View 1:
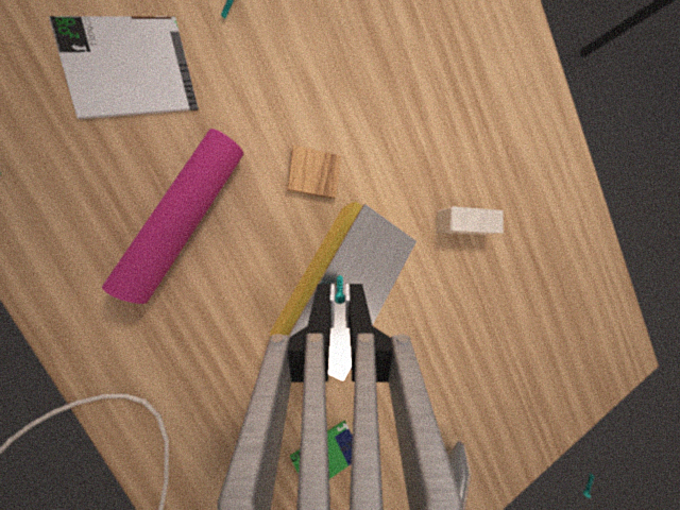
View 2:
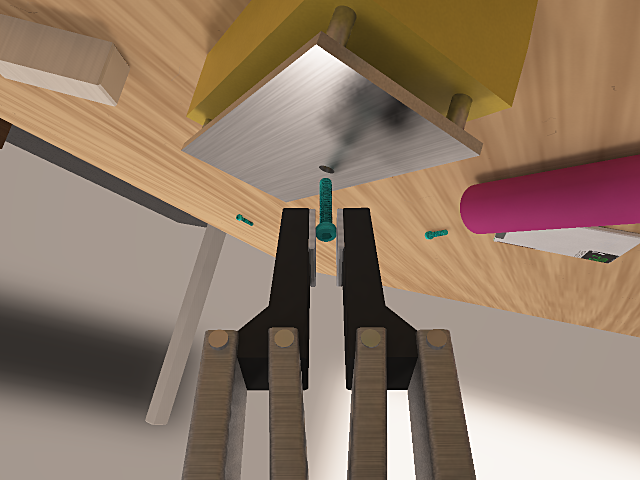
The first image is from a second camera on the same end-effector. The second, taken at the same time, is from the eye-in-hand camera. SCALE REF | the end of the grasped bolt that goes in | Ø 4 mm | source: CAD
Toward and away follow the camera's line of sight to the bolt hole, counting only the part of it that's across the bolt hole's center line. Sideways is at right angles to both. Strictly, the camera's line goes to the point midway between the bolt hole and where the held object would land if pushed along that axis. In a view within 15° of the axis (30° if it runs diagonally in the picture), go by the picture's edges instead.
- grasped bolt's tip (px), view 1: (340, 277)
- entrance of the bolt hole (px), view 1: (339, 283)
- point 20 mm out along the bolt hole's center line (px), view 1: (350, 289)
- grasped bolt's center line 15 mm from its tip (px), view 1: (340, 291)
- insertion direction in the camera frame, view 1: [-0.32, -0.04, 0.95]
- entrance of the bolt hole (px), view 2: (326, 169)
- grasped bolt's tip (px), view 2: (325, 181)
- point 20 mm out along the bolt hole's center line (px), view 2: (306, 226)
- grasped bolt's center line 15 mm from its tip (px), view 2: (325, 216)
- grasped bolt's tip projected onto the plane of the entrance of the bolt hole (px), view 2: (328, 174)
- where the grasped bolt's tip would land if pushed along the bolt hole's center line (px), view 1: (338, 277)
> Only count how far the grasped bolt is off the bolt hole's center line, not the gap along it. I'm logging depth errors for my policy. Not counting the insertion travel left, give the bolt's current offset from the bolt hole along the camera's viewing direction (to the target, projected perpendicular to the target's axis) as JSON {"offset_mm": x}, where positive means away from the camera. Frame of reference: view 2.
{"offset_mm": 4.3}
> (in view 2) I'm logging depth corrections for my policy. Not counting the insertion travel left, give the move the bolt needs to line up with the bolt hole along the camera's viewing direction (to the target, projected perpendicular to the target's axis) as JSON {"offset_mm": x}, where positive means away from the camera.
{"offset_mm": -4.3}
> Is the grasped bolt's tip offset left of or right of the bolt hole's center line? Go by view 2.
right
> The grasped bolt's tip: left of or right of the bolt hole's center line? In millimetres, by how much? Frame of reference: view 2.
1.0 mm right
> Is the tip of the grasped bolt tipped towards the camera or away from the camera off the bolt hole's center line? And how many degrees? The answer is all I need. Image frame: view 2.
28 degrees away
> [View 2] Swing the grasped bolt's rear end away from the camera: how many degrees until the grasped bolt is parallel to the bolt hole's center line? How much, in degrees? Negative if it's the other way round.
28
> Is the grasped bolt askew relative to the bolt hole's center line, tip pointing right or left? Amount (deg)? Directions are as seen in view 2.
14 degrees left
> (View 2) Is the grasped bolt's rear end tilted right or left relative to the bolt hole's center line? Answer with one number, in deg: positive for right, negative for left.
14
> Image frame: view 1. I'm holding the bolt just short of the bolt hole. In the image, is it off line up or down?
up
